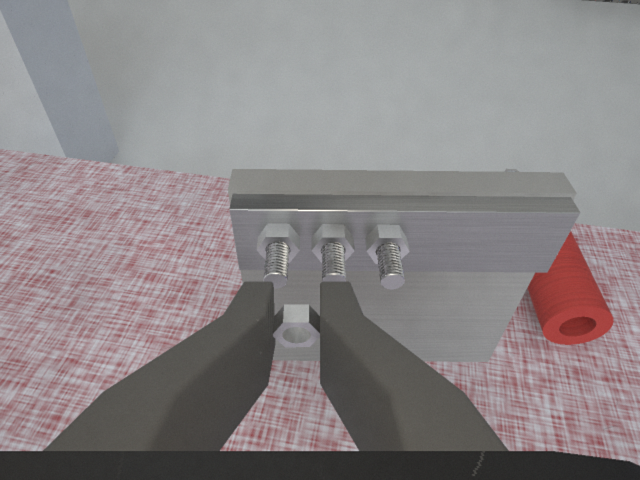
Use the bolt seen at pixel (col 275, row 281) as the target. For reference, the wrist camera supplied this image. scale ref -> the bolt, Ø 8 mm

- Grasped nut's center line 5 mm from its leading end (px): (296, 330)
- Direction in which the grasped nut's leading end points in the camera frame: [0.00, -0.70, 0.71]
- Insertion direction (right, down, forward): [0.00, -0.70, 0.71]
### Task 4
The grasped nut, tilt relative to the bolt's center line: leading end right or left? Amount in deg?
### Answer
Left, 0.2°
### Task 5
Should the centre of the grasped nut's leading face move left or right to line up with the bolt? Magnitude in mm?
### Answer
Left, 7.5 mm
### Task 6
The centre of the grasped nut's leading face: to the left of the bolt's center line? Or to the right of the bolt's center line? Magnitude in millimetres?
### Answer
Right, 7.5 mm
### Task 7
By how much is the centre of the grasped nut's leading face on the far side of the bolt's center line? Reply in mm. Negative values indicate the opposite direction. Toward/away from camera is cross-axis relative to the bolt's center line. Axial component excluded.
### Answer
3.0
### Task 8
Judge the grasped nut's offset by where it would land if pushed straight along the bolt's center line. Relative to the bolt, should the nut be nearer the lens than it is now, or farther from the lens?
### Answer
Nearer
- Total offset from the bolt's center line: 8.1 mm
